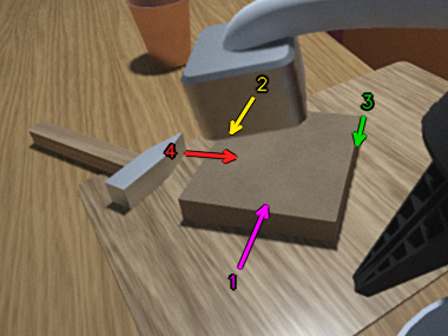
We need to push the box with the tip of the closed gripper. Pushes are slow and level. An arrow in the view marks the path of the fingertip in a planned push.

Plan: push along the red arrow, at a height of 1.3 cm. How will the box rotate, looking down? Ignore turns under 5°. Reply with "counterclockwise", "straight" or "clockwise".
straight
